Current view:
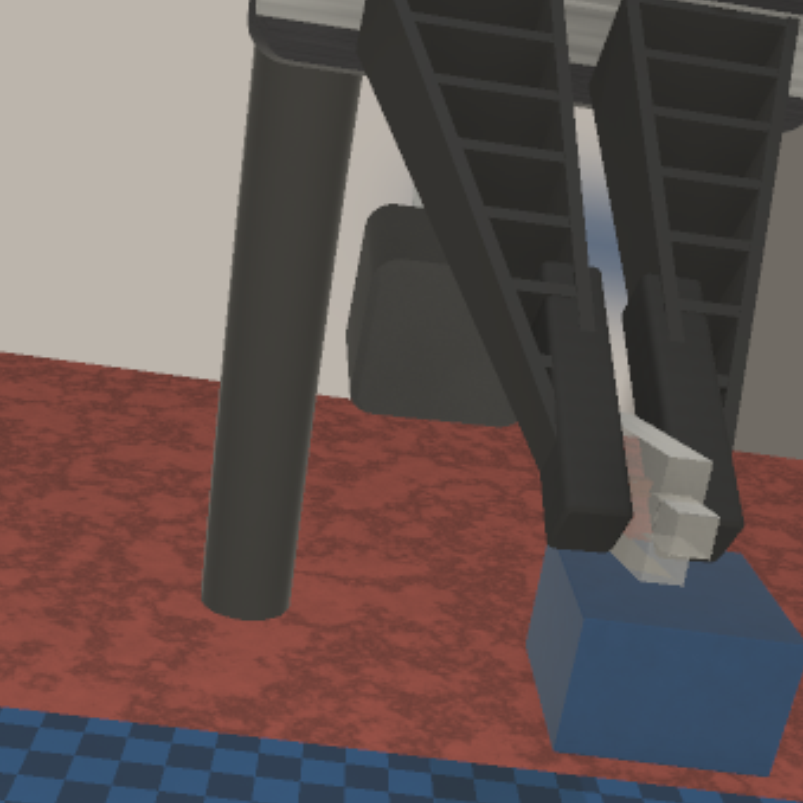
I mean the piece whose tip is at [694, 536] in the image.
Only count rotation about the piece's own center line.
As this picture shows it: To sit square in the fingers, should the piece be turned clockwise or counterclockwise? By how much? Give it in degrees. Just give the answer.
counterclockwise, 1.3 deg
